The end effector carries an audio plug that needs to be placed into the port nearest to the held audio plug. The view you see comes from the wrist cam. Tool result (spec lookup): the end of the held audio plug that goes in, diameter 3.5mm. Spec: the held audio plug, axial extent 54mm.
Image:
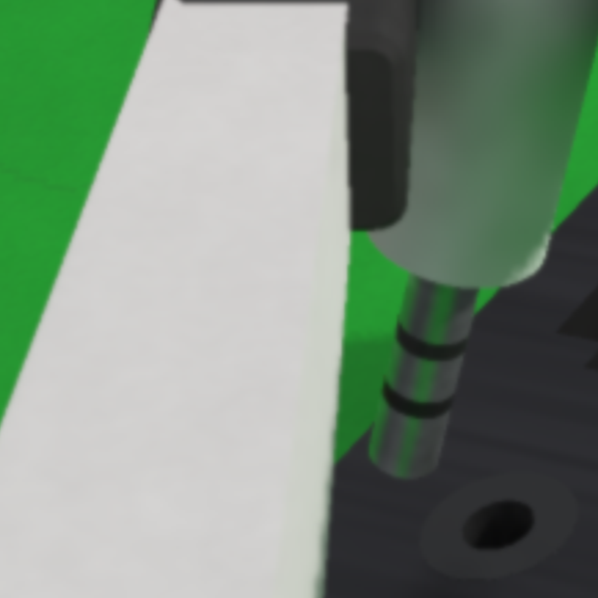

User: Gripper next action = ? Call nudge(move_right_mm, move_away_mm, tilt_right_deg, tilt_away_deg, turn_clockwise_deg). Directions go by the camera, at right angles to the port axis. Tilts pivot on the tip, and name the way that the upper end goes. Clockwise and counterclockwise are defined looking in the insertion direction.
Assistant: nudge(3.7, -1.6, -24, 6, 0)
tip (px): (401, 463)
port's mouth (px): (498, 525)
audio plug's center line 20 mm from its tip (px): (479, 128)
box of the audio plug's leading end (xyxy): [377, 447, 425, 479]
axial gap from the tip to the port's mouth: 4 mm
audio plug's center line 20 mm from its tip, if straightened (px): (295, 128)
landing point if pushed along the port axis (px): (422, 530)
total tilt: 25°
